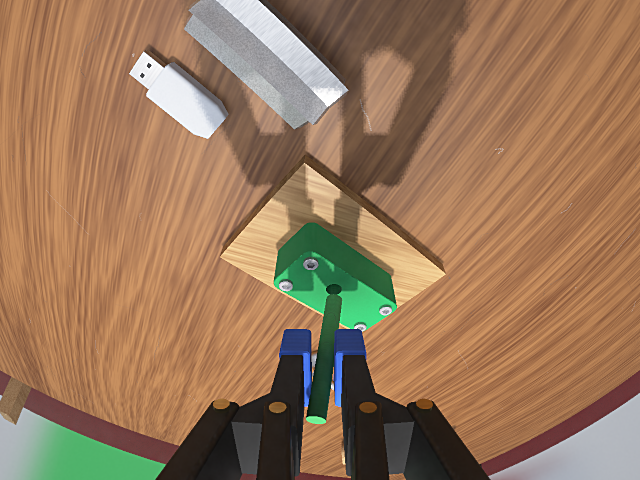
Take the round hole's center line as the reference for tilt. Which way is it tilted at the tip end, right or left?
right

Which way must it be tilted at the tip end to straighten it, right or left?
left
